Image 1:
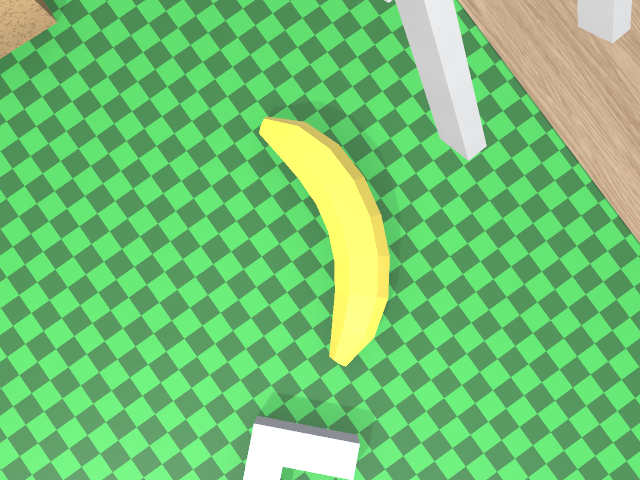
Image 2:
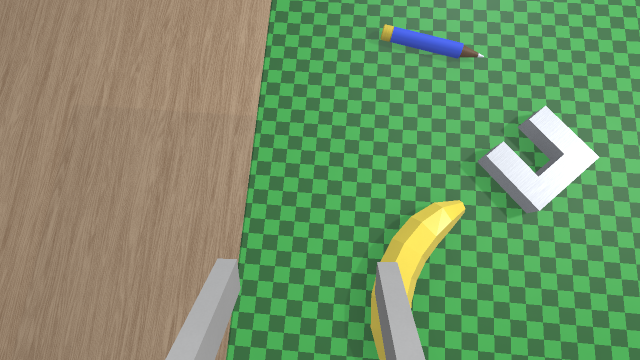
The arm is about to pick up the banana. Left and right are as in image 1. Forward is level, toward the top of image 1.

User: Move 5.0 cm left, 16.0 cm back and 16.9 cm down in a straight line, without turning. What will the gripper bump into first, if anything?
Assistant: The U-shaped steel part
